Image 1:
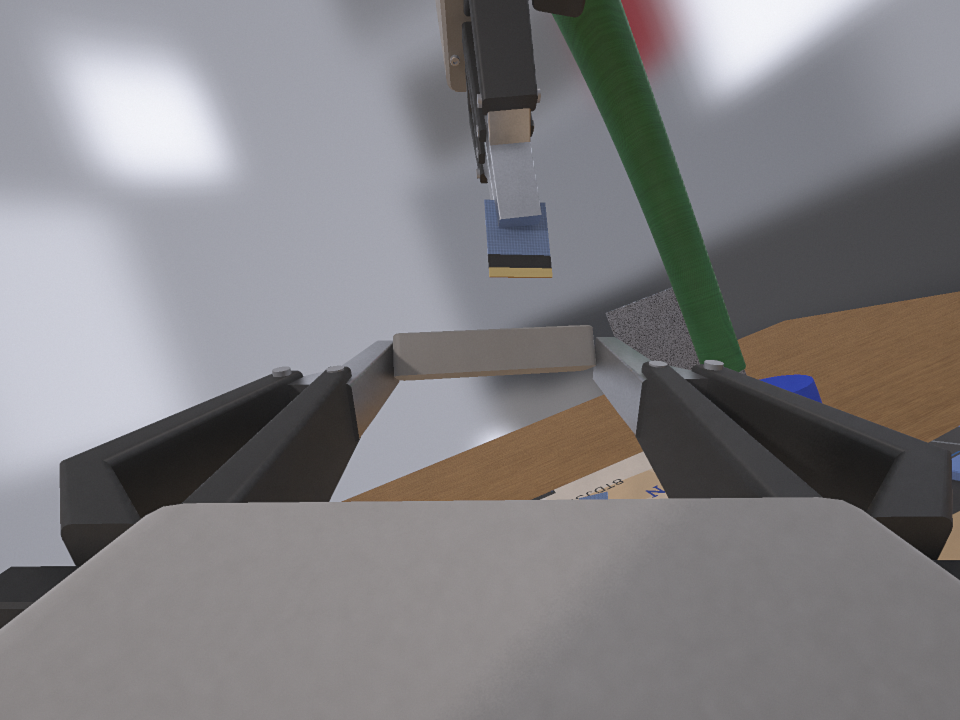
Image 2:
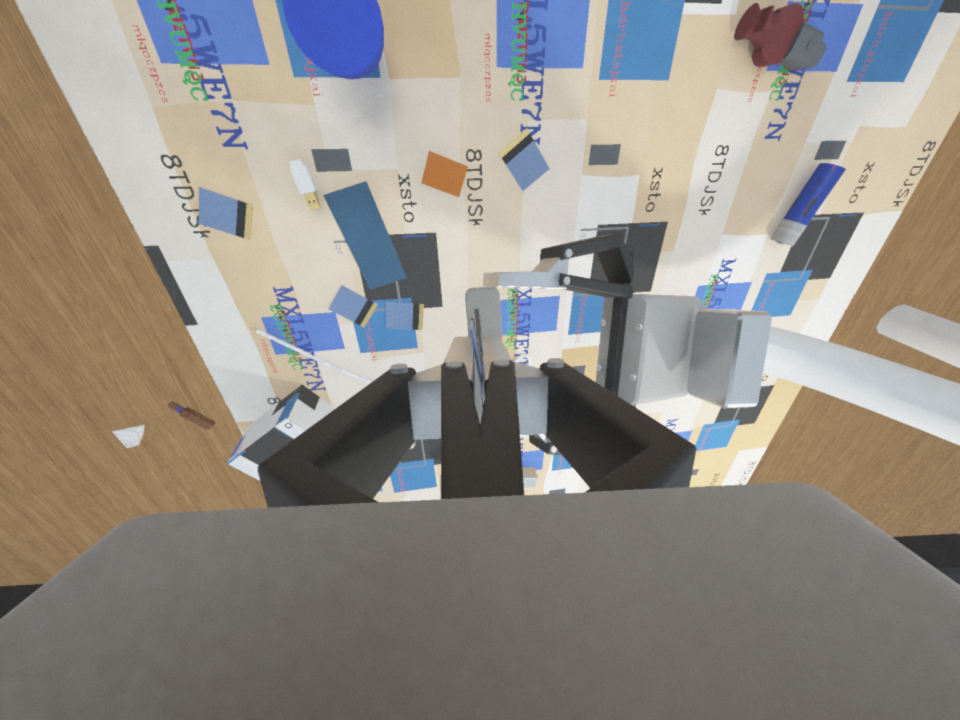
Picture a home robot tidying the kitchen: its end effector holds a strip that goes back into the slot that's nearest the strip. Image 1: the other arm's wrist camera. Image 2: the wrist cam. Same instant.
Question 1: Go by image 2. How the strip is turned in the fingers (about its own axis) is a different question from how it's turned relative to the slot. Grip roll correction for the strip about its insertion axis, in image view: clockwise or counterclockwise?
clockwise
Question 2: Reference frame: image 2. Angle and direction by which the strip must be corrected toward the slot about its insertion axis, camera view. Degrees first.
6° clockwise
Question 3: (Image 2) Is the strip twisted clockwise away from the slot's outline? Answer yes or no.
No
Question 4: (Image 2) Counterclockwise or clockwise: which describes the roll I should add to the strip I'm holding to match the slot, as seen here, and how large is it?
Clockwise, 6°.
